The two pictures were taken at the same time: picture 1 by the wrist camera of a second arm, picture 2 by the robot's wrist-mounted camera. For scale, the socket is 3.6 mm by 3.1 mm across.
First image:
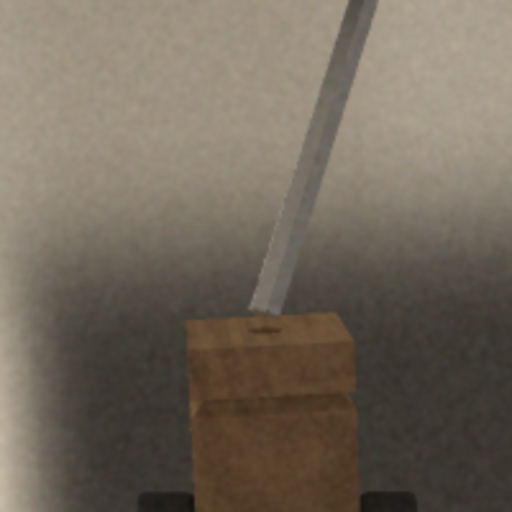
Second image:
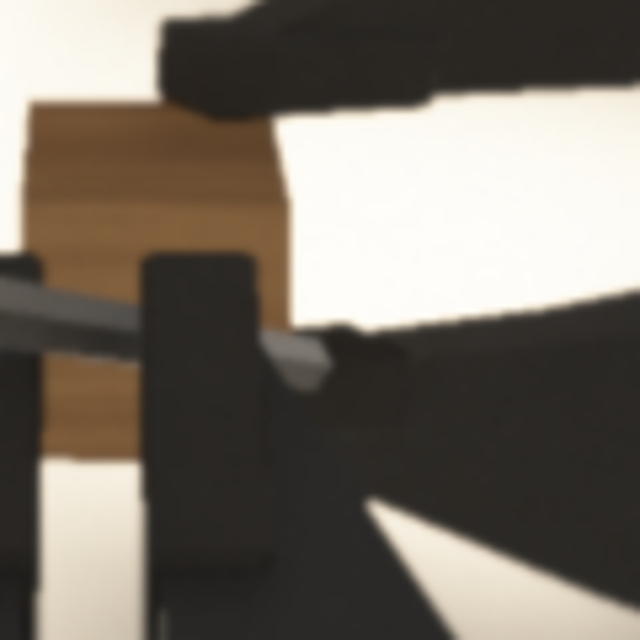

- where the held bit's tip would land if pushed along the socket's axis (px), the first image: (265, 346)
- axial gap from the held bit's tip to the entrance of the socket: 2.9 mm
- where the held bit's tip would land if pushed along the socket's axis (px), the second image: (300, 345)
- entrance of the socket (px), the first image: (265, 330)
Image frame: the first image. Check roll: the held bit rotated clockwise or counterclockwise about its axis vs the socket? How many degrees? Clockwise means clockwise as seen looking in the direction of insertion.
1° counterclockwise
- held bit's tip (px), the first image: (263, 314)
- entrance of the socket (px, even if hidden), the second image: (154, 334)
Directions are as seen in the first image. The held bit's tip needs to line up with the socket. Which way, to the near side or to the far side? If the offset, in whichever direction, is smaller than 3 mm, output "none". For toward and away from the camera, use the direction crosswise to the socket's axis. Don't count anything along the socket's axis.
far side
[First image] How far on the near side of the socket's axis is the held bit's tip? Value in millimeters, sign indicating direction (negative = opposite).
8.2
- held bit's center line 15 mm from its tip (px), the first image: (313, 157)
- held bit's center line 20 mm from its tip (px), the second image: (201, 346)
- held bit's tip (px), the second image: (304, 363)
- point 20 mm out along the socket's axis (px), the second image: (162, 471)
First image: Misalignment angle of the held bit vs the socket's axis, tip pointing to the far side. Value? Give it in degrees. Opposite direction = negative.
-21
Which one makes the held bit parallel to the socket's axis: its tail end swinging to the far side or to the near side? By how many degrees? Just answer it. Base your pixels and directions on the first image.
21° to the near side
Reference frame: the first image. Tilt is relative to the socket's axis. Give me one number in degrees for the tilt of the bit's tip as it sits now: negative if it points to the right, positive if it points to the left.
+20°
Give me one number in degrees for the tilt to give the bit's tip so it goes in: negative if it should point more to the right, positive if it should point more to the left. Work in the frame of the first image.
-20°
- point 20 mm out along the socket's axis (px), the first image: (256, 114)
